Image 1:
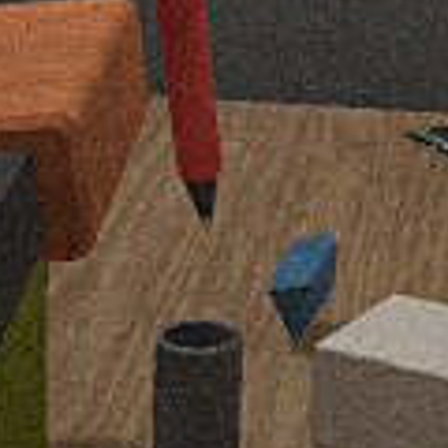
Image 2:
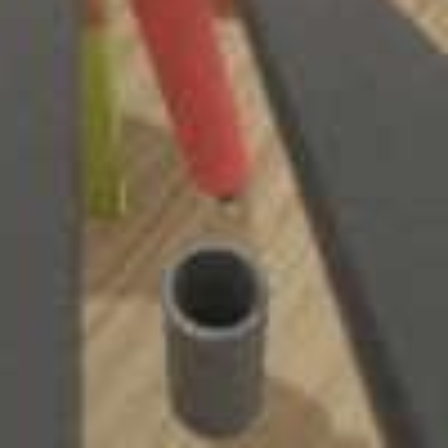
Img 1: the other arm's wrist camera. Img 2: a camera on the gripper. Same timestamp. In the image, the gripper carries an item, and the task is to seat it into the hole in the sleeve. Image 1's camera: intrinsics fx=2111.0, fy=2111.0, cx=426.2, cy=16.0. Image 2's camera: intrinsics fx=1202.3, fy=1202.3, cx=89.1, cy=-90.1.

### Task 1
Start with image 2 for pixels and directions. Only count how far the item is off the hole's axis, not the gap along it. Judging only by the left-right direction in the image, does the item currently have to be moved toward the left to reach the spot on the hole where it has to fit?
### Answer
Yes

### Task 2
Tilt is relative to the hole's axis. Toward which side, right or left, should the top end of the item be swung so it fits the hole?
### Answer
right

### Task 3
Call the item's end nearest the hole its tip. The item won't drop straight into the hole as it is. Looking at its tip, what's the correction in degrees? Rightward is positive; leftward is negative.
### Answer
-9°

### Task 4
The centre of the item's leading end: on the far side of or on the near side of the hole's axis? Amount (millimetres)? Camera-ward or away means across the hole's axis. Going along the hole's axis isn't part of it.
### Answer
far side, 2.3 mm
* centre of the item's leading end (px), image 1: (207, 229)
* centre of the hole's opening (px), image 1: (199, 335)
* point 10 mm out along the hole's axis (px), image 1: (200, 276)
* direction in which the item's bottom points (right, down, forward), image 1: [0.08, 0.95, 0.30]
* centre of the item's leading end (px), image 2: (231, 208)
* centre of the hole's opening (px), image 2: (215, 287)
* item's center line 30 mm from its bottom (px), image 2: (189, 68)
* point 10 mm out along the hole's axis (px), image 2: (215, 252)
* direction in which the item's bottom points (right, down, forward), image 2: [0.23, 0.66, 0.71]
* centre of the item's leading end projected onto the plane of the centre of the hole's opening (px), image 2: (230, 272)
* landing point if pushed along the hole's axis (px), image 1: (204, 328)

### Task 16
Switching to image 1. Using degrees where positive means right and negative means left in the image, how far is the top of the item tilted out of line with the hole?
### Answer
-8°

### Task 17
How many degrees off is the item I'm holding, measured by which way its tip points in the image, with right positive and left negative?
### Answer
8°

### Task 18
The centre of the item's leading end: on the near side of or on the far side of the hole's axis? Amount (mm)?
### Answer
far side, 2.9 mm

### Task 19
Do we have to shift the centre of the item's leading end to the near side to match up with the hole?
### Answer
yes
